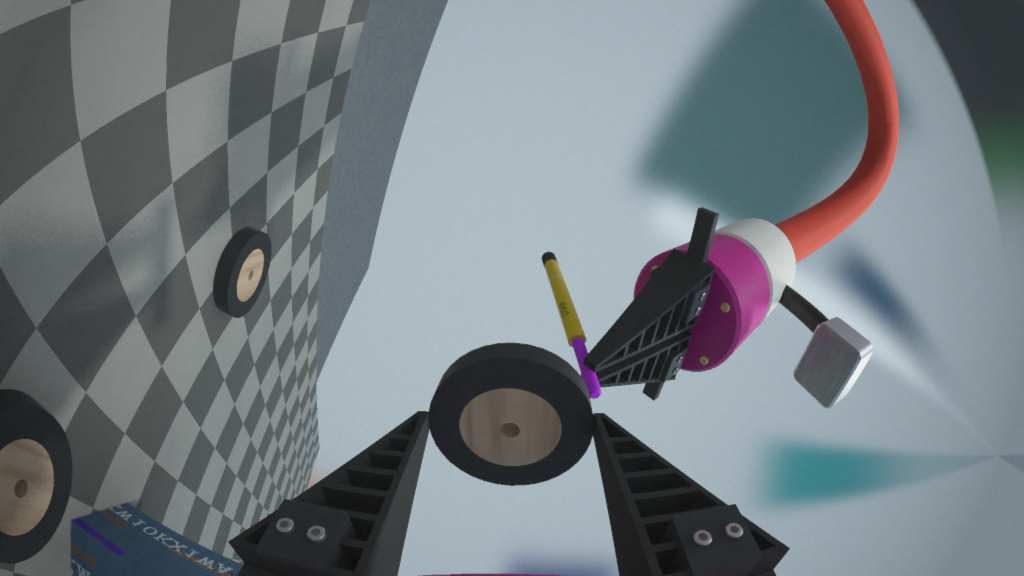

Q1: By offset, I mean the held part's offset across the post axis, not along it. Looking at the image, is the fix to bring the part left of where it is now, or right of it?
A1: The fix is to bring it right.

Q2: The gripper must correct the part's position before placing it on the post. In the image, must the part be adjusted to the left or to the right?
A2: To the right

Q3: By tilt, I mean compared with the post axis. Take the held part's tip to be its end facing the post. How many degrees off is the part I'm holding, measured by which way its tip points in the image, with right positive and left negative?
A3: 5.3°

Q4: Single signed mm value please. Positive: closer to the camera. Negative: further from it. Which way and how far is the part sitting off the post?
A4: 10.0

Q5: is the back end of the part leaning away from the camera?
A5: no

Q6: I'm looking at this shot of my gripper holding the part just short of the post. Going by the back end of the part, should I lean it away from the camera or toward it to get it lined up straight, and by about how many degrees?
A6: Away from the camera, 14.1°
